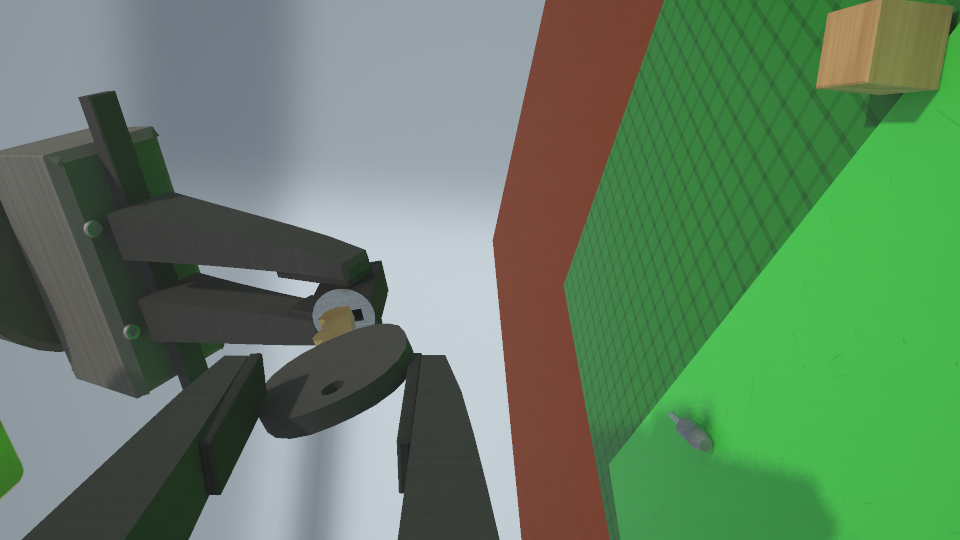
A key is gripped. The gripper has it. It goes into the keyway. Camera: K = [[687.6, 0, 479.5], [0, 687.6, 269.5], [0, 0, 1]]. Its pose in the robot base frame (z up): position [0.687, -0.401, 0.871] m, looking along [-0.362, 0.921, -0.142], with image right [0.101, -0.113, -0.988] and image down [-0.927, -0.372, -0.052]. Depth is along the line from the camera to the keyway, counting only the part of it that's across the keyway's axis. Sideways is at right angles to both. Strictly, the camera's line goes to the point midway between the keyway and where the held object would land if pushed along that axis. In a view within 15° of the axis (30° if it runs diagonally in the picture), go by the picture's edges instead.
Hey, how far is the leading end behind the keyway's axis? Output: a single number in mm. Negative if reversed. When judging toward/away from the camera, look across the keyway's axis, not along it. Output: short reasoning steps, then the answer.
Leading end at (333, 314), keyway at (343, 317)
Gap along the axis ≈ 8.0 mm
Pushed straight in, it lands at (339, 300)
Its miss has a component of 14.7 px toward the viewer
Scale that way ≈ 3.91 px/mm
Offset = 14.7 / 3.91 = 3.8 mm
Final answer: -3.8

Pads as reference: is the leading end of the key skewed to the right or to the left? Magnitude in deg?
11° left

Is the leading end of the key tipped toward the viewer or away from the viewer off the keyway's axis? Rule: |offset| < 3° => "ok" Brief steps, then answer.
Leading end at (333, 314)
30 mm back along its center line: (336, 368)
If it were straight, that would be at (303, 386)
The difference has a component of 25.2 px toward the viewer
At about 4.87 px/mm, that's 25.2 / 4.87 = 5.2 mm
Its tail end leans asin(5.2 / 30) = 10° that way, so its leading end points away from the viewer
Final answer: away

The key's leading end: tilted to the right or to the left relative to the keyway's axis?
left

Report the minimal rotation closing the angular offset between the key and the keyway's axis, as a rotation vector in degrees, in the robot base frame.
[-11, -1, -7]

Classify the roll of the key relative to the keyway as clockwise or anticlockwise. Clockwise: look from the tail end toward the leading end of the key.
anticlockwise

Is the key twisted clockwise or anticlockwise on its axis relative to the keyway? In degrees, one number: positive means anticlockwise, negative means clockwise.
11

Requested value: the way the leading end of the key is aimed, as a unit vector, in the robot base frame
[-0.12, 0.99, 0.09]

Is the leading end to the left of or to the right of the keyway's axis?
left

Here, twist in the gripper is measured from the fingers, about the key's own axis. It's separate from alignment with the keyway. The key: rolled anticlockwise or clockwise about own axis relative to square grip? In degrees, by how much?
22° anticlockwise
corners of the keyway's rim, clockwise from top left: (323, 314), (361, 308), (364, 320), (326, 326)
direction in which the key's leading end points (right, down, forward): [-0.22, -0.26, 0.94]
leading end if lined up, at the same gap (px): (338, 332)
